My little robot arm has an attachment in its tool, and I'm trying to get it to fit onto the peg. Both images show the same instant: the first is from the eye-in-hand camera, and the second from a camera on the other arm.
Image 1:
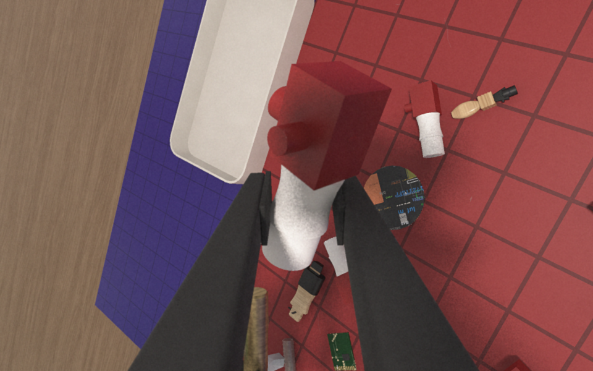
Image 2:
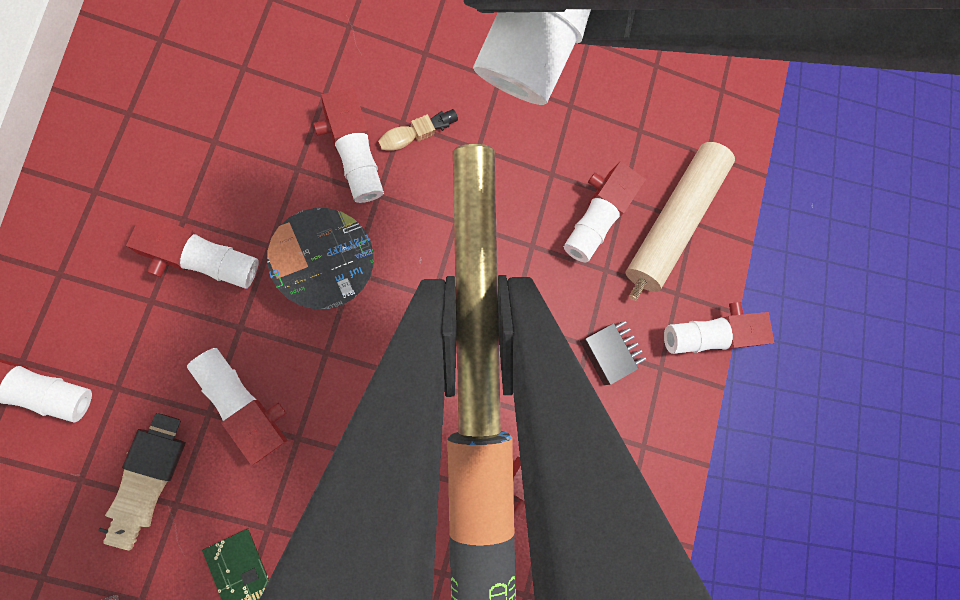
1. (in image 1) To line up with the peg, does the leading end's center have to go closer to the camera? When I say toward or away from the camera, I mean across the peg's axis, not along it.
No
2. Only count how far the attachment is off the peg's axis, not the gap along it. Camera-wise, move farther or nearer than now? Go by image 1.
Farther
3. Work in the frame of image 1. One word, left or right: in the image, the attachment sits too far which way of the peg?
right
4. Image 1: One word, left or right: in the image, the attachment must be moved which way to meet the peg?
left
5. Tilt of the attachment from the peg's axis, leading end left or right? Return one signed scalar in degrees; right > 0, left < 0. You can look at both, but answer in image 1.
-11
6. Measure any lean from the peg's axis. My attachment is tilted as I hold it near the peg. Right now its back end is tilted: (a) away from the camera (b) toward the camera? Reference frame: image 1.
b
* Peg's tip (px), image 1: (256, 291)
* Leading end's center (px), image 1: (287, 251)
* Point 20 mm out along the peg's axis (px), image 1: (256, 236)
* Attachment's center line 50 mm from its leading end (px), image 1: (328, 121)
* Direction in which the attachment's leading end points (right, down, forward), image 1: [-0.24, 0.80, 0.55]
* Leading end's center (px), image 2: (509, 86)
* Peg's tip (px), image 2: (473, 148)
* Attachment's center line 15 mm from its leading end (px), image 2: (539, 21)
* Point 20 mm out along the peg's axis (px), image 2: (471, 51)
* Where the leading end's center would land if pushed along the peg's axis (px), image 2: (511, 155)
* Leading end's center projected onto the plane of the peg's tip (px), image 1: (286, 293)
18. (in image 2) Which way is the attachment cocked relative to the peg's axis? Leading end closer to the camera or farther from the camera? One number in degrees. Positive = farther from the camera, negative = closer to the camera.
7
